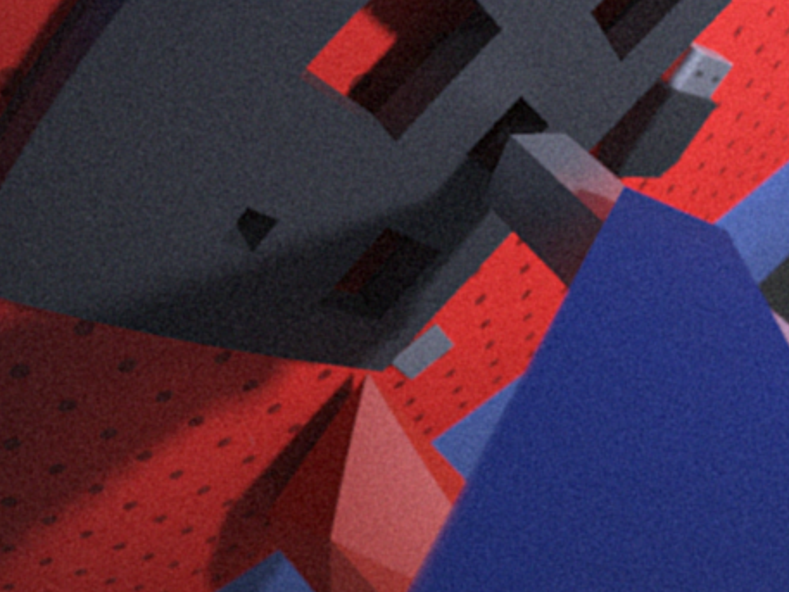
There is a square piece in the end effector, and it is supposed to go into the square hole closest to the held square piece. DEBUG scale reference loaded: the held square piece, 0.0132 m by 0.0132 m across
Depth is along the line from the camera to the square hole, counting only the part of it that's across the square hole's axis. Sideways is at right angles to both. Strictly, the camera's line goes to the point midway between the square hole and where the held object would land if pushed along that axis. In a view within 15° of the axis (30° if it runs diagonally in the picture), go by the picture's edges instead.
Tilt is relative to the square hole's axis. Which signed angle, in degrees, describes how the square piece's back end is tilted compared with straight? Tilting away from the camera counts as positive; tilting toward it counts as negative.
-4.7°
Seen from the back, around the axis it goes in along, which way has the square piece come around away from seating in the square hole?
Counterclockwise
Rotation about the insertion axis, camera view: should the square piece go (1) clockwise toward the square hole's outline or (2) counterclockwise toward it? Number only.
1
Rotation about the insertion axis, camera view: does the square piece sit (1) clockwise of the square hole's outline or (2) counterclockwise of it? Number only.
2
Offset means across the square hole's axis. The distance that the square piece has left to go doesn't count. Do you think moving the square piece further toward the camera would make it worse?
No
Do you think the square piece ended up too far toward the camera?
No
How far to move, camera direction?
2.3 mm toward the camera.
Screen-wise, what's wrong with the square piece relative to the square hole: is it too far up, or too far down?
It's too far down on the screen.
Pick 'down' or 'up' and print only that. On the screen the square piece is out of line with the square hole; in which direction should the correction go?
up
